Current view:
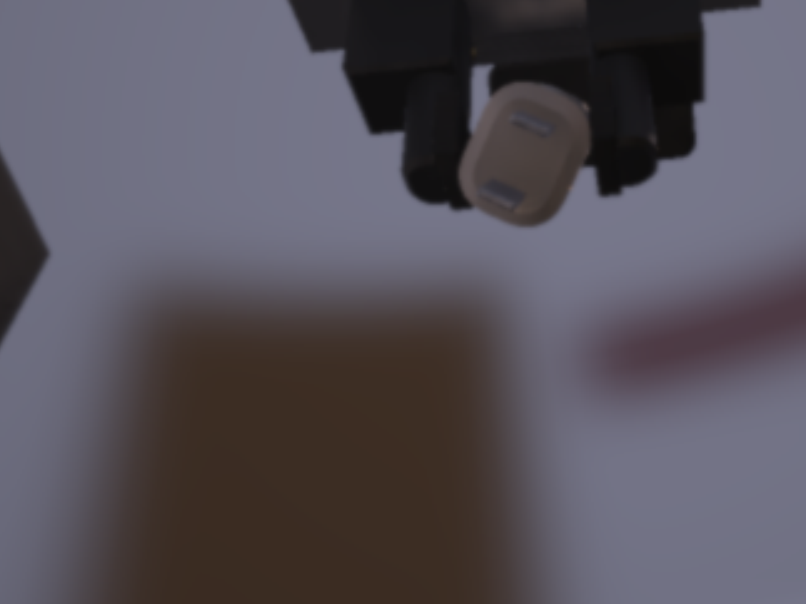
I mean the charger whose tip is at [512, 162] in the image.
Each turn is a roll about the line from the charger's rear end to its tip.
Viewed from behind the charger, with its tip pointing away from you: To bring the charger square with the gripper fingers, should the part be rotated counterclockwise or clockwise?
Clockwise
